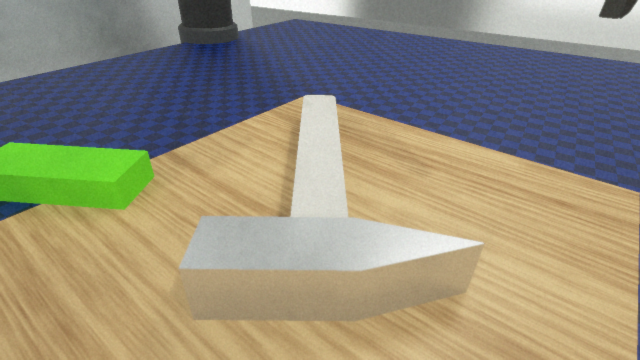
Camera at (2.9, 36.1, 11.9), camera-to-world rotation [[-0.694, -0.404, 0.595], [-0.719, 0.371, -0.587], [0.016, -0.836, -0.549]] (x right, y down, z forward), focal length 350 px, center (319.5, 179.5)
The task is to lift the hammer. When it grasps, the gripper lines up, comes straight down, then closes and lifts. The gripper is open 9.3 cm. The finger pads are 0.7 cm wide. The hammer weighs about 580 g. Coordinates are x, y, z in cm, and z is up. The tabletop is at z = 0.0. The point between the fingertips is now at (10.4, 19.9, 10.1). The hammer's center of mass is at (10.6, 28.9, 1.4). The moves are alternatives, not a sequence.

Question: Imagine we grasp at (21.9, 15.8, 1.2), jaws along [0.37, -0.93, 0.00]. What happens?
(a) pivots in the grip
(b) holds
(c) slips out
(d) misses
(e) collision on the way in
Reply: e

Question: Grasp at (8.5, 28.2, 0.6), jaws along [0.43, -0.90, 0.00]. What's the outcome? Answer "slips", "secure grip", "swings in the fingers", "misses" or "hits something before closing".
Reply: secure grip
